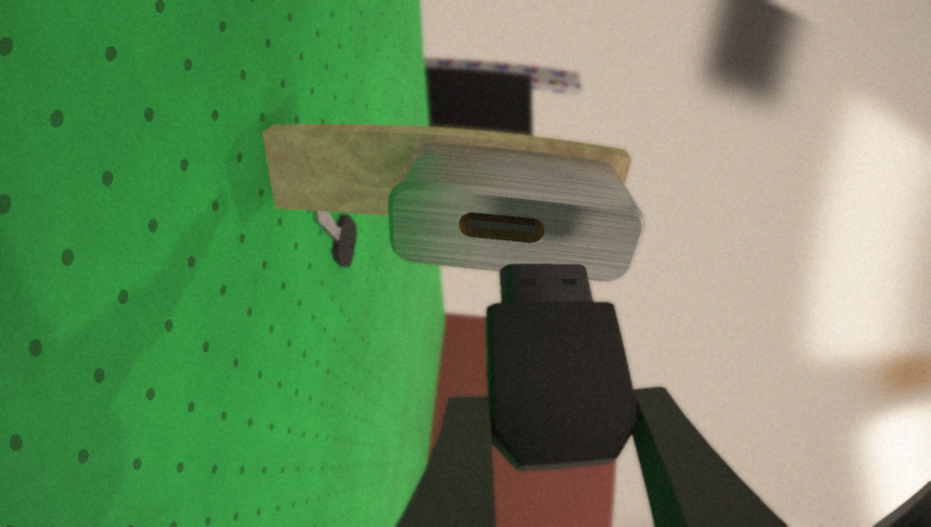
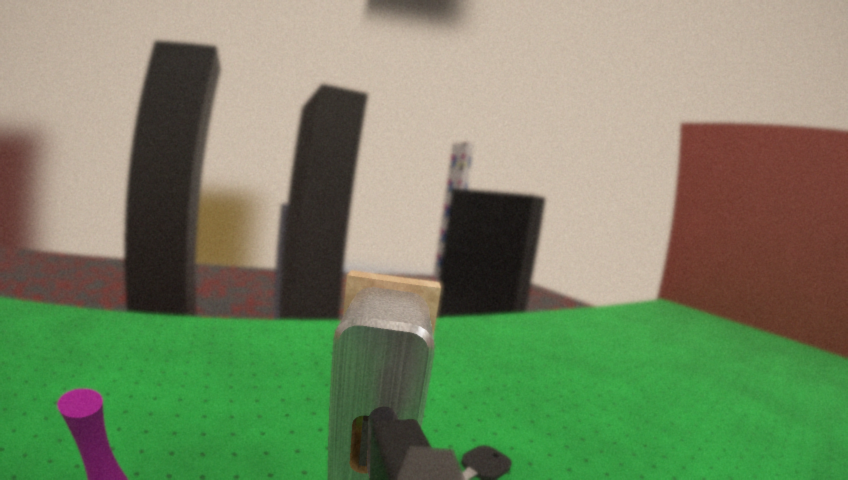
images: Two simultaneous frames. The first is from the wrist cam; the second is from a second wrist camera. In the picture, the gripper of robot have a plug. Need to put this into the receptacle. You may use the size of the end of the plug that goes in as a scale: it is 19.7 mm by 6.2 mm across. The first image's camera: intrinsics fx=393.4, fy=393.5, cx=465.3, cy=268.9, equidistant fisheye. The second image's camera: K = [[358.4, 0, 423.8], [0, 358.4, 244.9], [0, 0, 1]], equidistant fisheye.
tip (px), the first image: x=543, y=272
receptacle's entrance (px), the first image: x=501, y=227
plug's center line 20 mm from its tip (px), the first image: x=555, y=353
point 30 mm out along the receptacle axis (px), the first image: x=500, y=317
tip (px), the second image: x=381, y=443
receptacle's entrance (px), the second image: x=363, y=446
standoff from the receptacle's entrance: 9.8 mm
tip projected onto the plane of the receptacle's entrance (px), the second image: x=384, y=419
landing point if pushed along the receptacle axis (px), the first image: x=540, y=247
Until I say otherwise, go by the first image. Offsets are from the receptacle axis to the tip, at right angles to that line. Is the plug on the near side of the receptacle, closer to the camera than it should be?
No
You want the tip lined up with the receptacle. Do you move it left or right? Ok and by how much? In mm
8.8 mm left
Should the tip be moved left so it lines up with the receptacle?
yes
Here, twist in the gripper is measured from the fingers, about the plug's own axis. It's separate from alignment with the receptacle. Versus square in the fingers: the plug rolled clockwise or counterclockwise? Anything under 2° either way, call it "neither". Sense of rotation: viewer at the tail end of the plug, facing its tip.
neither
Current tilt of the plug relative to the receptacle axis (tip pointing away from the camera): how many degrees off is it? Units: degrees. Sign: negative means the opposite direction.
-14
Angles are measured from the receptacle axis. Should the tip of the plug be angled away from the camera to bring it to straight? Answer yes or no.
yes
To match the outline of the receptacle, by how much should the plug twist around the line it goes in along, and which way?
Clockwise, 3°.
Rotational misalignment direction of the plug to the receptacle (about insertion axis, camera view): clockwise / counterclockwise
counterclockwise
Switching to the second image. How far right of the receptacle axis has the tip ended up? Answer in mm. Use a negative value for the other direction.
4.0
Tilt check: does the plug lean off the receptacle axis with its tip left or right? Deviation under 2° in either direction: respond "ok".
left
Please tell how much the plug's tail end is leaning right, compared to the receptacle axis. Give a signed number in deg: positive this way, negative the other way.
13
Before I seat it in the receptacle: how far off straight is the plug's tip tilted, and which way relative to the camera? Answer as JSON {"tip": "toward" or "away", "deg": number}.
{"tip": "away", "deg": 6}
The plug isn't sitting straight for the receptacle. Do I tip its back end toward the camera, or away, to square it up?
Away
